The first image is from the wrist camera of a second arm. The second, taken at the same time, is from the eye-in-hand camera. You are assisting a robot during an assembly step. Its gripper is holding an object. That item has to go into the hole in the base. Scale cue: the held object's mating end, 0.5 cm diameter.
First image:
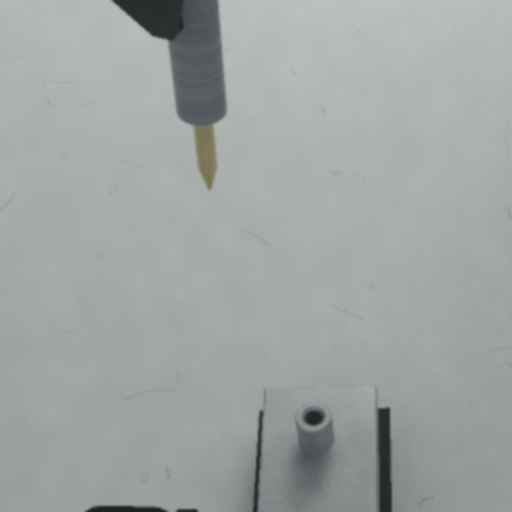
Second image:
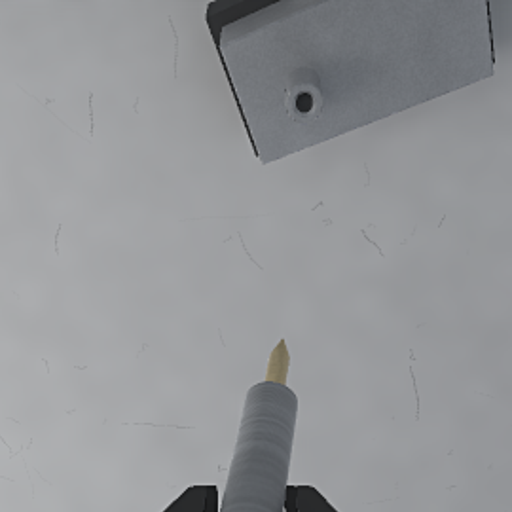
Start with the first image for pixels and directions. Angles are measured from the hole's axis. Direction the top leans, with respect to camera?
Away from the camera.
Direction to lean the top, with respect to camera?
Toward the camera.
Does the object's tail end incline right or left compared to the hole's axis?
Right
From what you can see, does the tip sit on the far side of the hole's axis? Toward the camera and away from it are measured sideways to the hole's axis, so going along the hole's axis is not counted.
Yes
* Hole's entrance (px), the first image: [313, 416]
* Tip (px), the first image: [209, 189]
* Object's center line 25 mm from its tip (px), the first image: [201, 107]
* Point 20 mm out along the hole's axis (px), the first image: [308, 379]
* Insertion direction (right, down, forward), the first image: [0.01, 0.58, 0.81]
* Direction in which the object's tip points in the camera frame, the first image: [-0.05, 0.67, 0.74]
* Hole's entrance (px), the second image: [304, 104]
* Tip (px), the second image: [282, 339]
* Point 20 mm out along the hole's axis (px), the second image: [307, 130]
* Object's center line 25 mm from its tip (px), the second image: [271, 405]
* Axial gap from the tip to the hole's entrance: 83 mm
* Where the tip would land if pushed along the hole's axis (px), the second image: [278, 189]
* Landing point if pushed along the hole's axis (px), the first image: [248, 375]
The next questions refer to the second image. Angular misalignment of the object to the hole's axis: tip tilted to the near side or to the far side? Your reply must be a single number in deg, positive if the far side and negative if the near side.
1
